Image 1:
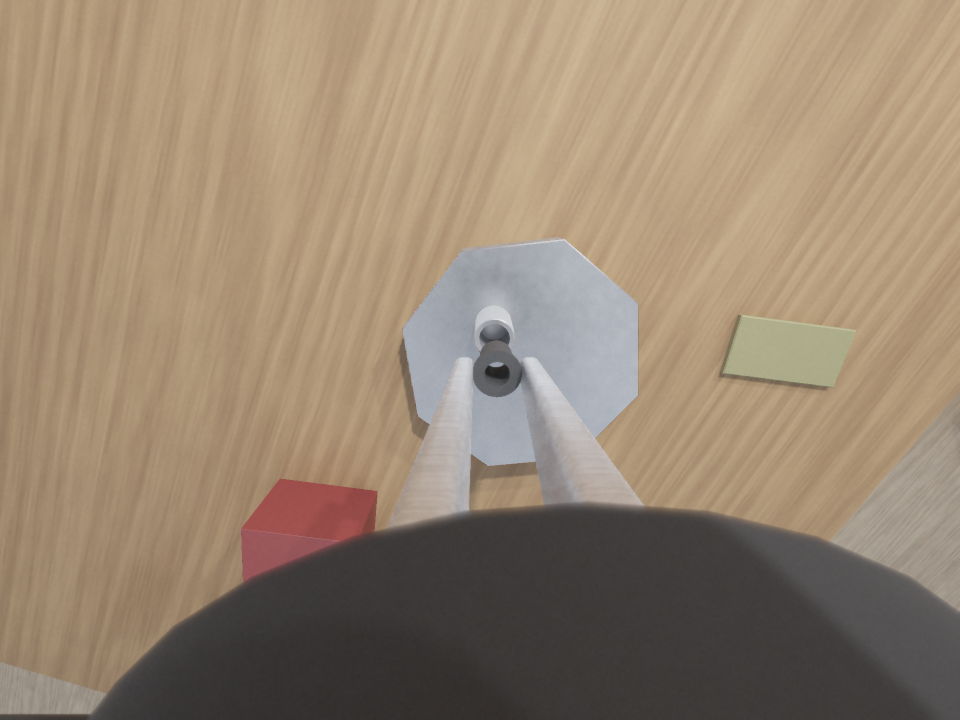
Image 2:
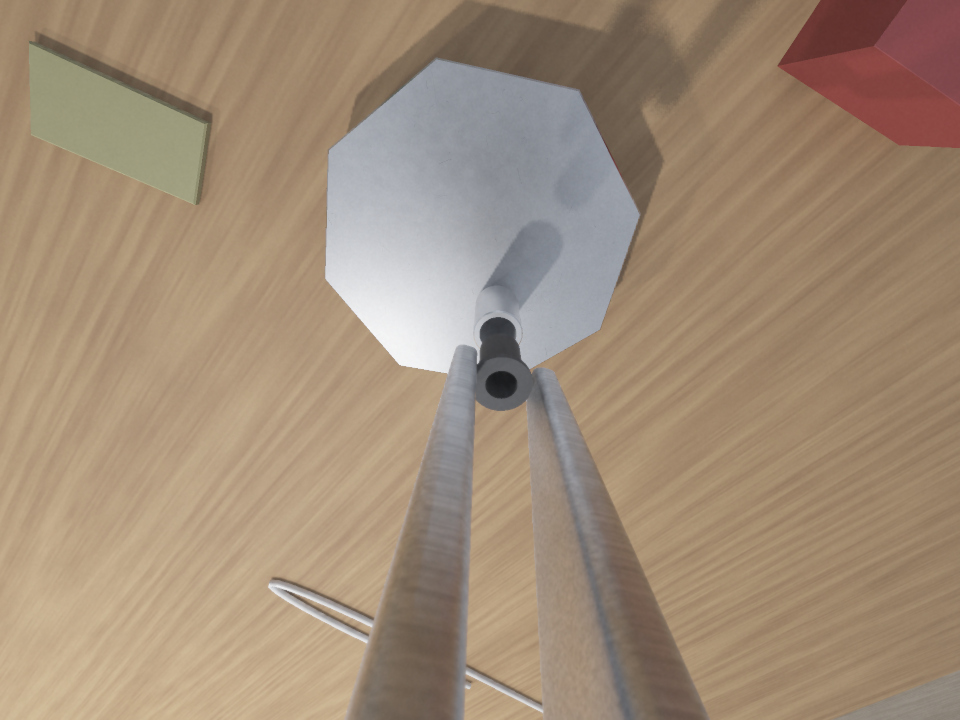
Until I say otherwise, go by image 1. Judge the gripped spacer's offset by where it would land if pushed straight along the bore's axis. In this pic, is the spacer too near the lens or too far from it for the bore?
Too far
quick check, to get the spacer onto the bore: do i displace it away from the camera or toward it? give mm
toward the camera, 1.9 mm
